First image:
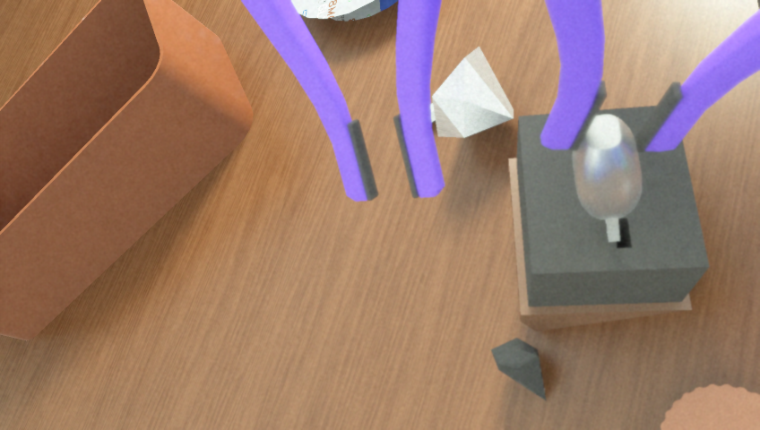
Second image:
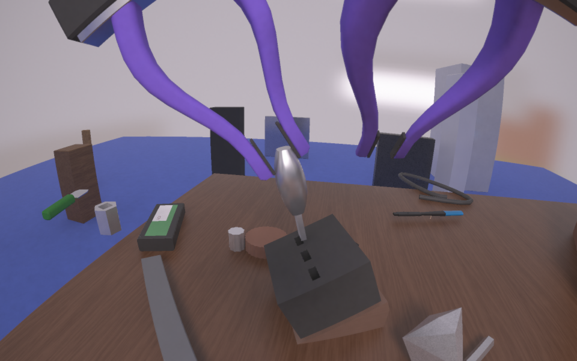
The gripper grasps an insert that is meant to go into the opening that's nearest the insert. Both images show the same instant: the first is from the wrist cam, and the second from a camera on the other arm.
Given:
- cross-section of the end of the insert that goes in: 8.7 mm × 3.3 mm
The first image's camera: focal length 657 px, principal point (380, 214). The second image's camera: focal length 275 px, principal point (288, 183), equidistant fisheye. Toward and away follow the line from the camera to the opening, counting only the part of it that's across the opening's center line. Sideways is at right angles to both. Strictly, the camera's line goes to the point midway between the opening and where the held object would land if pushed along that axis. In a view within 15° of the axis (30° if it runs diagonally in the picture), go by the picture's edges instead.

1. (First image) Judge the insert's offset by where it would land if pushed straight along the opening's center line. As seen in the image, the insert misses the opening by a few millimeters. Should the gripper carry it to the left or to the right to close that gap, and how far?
To the right, 3.1 mm
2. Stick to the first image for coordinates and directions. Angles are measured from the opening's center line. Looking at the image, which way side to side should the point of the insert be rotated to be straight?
Left
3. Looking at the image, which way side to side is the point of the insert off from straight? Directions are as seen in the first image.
Right
